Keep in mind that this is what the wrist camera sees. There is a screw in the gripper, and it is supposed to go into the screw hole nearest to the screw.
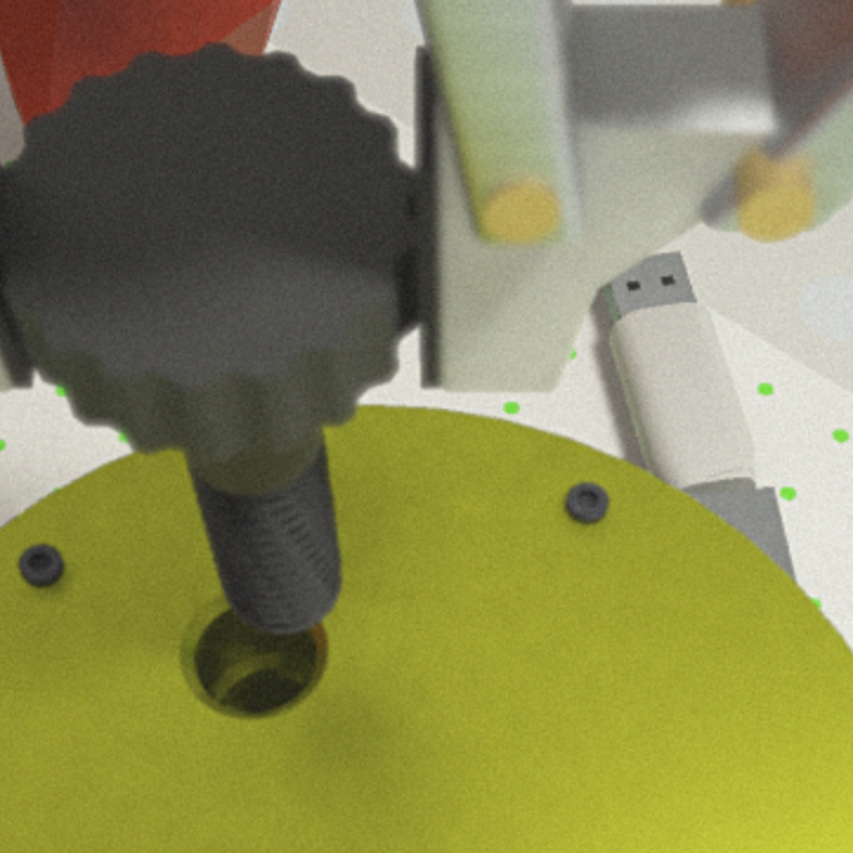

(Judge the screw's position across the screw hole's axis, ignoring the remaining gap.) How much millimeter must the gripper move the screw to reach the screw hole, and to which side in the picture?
4.5 mm to the left
